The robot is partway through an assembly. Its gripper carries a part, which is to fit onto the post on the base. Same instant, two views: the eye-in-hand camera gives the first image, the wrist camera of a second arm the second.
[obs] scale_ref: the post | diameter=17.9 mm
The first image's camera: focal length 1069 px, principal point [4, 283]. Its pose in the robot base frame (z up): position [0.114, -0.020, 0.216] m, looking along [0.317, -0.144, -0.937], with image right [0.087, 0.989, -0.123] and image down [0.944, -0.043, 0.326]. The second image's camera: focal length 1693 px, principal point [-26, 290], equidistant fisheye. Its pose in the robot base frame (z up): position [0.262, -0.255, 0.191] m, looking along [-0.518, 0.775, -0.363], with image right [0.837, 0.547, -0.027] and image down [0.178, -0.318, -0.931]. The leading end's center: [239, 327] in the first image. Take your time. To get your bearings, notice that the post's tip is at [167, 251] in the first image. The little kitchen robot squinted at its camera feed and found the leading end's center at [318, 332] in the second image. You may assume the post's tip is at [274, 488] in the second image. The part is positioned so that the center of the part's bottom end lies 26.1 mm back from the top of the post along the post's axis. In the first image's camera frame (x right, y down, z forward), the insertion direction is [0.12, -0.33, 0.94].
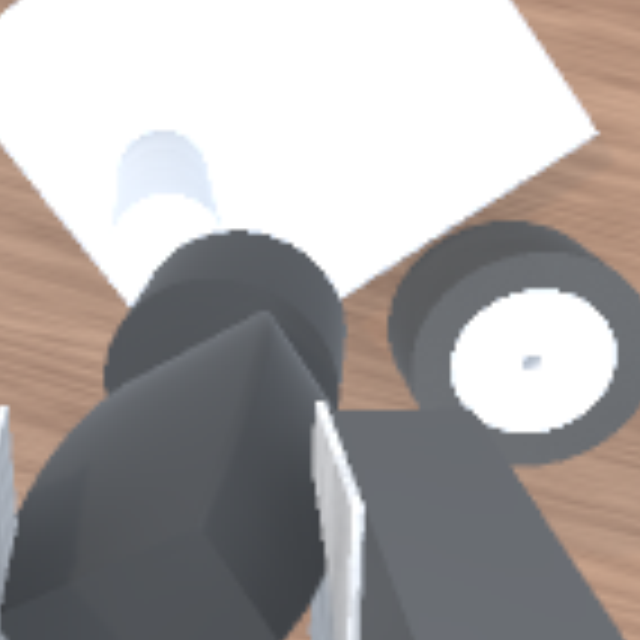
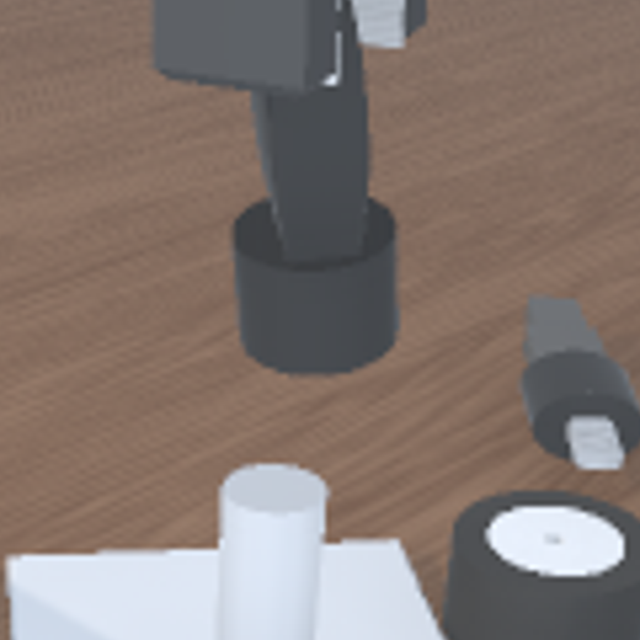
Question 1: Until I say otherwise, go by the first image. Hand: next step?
Swing the part's rear end 12° right, pivoting on its leading end. Move the part 8.4 mm left and 3.9 mm closer to the camera. Then push it straight on.
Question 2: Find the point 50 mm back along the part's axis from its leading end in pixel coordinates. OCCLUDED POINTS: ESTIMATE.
[169, 524]
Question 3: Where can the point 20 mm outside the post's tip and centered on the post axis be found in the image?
[170, 294]
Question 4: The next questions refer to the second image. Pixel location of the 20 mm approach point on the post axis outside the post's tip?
[280, 380]
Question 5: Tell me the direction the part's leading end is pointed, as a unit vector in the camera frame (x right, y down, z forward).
[0.15, 0.85, 0.51]
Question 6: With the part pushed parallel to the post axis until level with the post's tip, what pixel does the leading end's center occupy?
[310, 471]
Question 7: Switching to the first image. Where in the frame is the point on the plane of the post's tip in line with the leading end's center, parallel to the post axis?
[225, 266]
